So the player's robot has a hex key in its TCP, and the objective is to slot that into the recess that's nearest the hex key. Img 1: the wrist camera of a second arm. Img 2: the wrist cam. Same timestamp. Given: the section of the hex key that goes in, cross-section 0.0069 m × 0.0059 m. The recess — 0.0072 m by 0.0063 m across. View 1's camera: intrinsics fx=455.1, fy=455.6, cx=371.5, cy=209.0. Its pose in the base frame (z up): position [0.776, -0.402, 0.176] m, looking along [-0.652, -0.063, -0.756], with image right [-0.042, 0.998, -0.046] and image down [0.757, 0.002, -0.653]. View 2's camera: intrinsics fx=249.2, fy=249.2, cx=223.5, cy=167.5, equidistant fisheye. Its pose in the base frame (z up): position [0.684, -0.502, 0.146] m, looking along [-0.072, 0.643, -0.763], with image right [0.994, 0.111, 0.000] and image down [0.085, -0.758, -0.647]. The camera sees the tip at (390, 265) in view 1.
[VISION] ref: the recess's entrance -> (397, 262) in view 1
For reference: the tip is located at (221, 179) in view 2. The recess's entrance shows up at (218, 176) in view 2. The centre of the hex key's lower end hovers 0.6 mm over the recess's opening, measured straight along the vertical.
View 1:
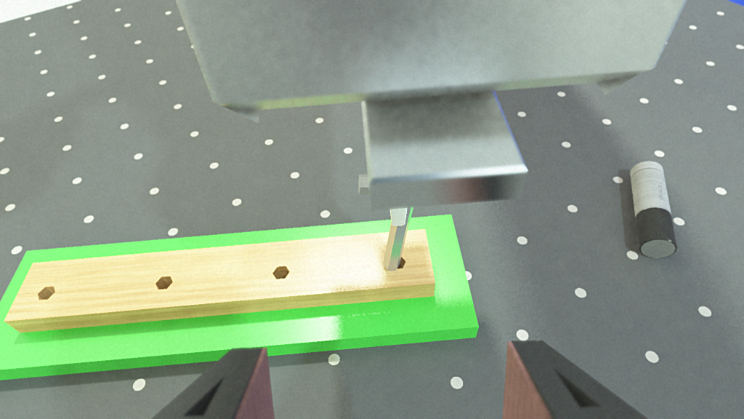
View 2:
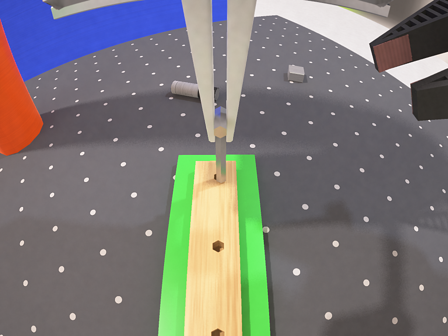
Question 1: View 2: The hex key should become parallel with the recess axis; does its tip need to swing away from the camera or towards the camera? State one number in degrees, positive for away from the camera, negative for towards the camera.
8.0
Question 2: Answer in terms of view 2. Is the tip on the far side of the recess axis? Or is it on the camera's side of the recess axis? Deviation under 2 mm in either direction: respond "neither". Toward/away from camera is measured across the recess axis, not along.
Camera's side
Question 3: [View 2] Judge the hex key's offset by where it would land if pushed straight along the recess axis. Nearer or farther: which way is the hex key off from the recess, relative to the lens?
Nearer
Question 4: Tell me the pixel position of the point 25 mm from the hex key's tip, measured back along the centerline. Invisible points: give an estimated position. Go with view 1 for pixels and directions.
(399, 226)
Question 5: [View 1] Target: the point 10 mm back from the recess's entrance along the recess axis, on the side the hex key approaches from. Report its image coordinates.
(397, 248)
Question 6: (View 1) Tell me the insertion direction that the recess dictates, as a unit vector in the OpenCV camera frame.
[0.05, 0.65, 0.76]
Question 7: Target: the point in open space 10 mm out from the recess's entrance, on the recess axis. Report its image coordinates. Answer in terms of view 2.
(218, 166)
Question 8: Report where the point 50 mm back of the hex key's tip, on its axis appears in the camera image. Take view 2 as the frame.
(220, 109)
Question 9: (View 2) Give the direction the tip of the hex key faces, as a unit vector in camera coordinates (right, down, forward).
[0.00, 0.75, 0.66]
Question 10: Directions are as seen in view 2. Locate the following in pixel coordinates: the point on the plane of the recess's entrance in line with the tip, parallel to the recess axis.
(221, 180)
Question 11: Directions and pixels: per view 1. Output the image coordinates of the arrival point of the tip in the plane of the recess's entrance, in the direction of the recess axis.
(390, 266)
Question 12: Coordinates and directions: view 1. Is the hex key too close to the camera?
Yes.
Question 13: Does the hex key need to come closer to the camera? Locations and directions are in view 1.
No.
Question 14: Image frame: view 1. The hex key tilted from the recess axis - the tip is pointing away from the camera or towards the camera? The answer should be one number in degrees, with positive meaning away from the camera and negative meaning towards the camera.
-0.6
